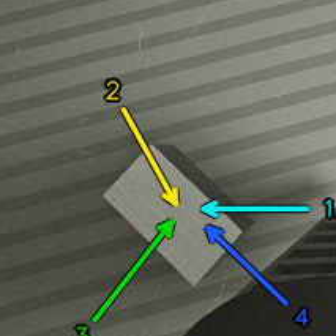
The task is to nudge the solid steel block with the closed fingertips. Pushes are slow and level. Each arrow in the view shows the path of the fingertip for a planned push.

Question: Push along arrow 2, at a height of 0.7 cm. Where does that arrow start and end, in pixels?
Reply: From (123, 109) to (175, 203)

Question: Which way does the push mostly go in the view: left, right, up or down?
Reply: down

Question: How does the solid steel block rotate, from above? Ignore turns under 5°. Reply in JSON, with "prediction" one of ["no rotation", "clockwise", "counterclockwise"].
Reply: {"prediction": "no rotation"}
